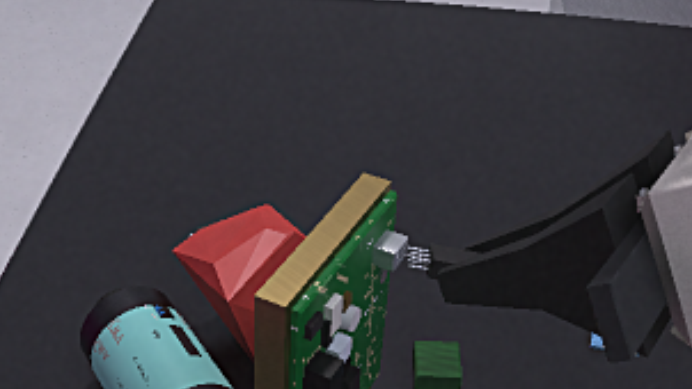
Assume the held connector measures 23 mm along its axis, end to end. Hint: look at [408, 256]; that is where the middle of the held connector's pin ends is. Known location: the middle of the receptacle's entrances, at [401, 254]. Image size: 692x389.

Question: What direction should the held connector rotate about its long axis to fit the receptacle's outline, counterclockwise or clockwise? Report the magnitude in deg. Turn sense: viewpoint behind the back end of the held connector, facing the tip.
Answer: Can't tell exactly from this view: probably between 30.0 deg clockwise and 19.0 deg counterclockwise. I'd look again from closer, or from another side.
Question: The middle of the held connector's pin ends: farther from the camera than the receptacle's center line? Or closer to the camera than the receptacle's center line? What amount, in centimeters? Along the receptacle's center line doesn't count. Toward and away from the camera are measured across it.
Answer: Can't tell exactly from this view: somewhere between 0.40 cm closer and 0.70 cm farther. A closer look or another angle would help.
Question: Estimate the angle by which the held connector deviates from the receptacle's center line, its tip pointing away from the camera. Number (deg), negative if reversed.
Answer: -27.2
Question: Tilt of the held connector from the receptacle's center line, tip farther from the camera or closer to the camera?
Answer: closer
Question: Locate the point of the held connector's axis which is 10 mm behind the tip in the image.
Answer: [442, 263]
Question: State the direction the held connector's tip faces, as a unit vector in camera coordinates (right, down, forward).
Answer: [-0.98, -0.20, -0.04]
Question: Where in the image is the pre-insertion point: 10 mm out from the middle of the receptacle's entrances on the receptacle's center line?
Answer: [433, 265]
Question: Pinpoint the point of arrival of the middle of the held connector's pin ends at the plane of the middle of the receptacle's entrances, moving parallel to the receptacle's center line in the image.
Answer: [400, 253]
